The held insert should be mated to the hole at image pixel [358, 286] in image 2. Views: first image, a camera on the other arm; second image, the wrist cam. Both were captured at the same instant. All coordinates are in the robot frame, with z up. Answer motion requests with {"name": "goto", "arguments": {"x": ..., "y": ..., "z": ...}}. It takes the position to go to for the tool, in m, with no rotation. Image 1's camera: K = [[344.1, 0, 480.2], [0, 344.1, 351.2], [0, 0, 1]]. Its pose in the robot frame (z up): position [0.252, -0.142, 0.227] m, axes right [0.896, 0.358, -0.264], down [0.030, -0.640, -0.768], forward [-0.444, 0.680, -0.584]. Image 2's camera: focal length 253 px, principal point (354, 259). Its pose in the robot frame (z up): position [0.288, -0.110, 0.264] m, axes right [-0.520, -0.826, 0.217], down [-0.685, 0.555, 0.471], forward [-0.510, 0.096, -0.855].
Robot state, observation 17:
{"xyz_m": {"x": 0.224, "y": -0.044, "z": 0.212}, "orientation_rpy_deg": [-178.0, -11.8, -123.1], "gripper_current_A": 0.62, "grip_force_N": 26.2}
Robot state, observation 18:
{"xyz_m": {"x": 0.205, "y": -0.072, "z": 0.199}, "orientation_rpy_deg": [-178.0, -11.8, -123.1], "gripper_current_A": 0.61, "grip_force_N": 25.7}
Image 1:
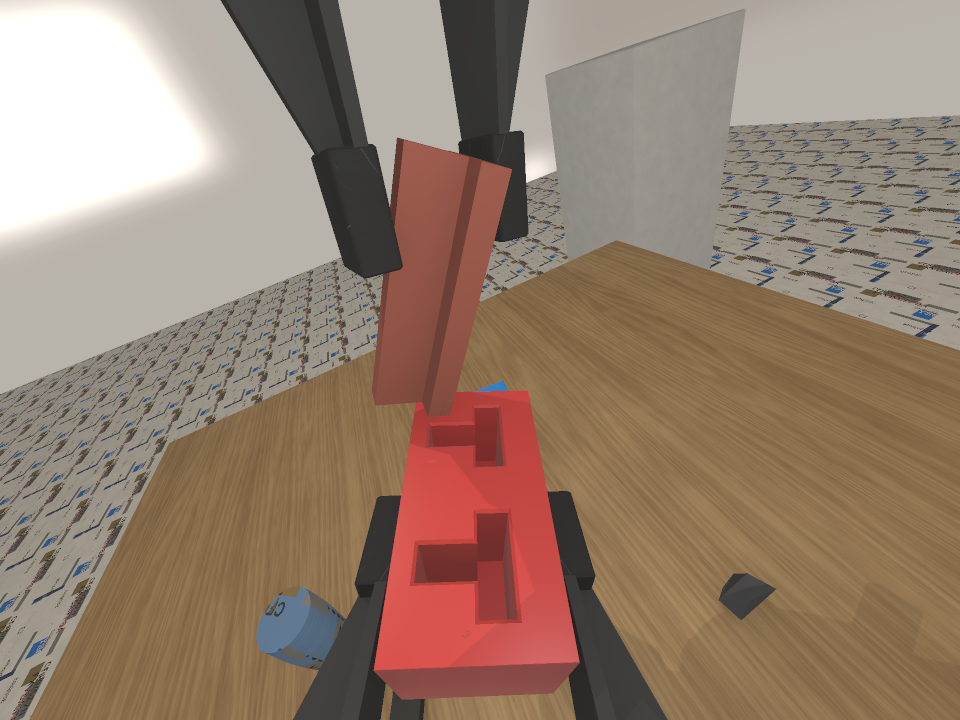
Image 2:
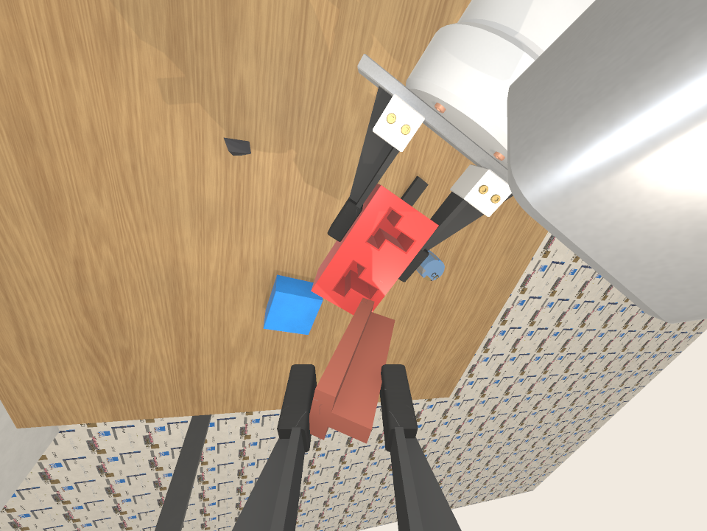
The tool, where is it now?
{"x": 0.205, "y": -0.072, "z": 0.199}
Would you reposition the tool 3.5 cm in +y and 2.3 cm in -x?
{"name": "goto", "arguments": {"x": 0.182, "y": -0.037, "z": 0.199}}
